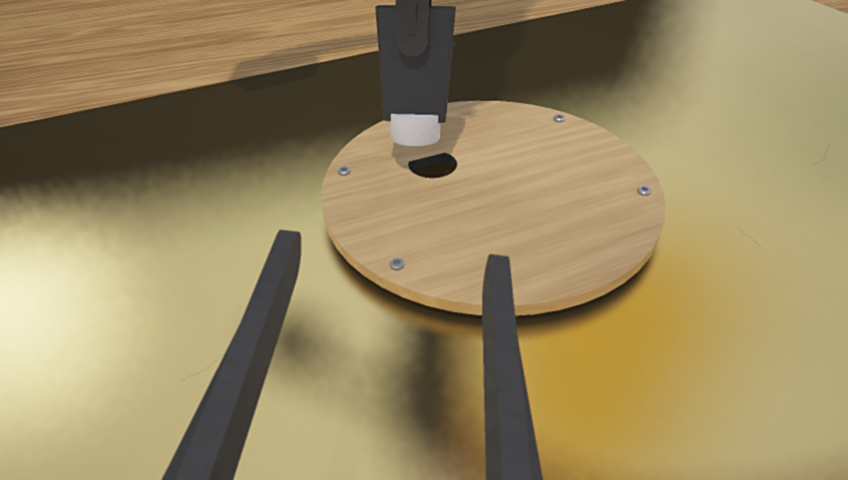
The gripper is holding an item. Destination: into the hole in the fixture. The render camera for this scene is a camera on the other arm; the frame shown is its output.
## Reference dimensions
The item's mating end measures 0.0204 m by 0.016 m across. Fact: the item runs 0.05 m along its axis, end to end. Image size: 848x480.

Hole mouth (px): [432, 164]
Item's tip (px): [415, 138]
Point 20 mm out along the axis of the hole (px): [432, 122]
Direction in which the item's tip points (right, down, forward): [-0.01, 0.89, 0.45]
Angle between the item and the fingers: 1°
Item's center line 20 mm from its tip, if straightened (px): [413, 93]
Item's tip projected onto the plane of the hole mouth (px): [415, 165]
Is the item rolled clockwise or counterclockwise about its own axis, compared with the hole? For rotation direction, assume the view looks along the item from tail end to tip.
Clockwise
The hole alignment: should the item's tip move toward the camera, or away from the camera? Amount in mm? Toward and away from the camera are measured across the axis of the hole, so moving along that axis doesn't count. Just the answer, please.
Away, 1.1 mm
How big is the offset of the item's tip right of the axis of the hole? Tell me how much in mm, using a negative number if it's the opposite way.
-7.1
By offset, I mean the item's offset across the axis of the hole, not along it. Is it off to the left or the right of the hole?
left
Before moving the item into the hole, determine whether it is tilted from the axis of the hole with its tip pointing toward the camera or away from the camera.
Toward
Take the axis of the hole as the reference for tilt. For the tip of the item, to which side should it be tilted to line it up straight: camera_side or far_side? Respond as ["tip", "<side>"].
["tip", "far_side"]
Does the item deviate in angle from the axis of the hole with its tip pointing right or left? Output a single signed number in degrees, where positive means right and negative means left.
-2
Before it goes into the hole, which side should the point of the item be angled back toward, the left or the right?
It should be angled back toward the right.
